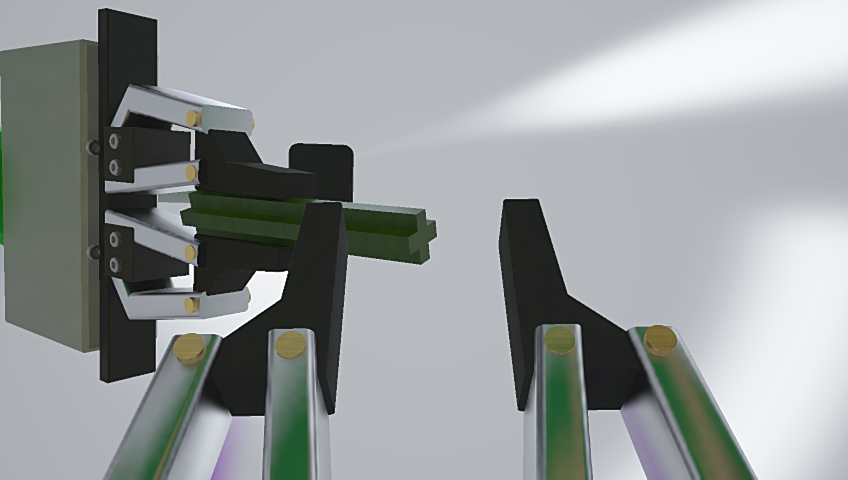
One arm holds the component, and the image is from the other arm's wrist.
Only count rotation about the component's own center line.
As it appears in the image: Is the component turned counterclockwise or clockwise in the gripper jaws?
Counterclockwise
